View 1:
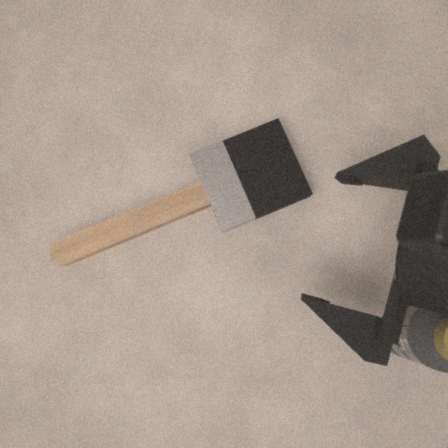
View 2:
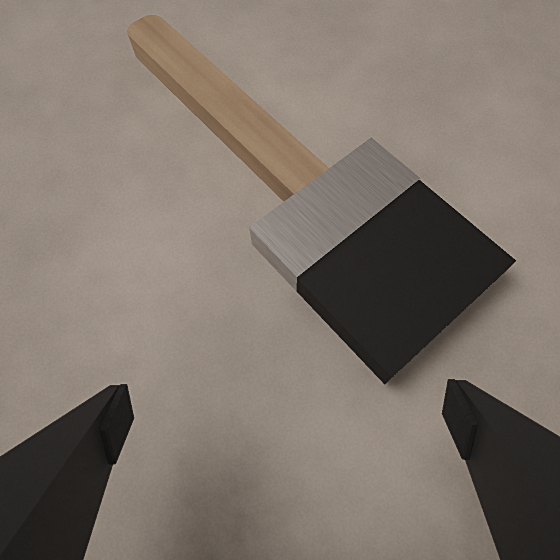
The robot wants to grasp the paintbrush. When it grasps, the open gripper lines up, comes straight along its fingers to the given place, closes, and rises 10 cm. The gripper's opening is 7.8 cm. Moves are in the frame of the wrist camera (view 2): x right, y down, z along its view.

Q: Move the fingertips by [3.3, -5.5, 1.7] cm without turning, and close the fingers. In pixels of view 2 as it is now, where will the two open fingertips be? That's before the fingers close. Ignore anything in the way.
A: [264, 194] and [536, 188]

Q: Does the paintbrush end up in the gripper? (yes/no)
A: no
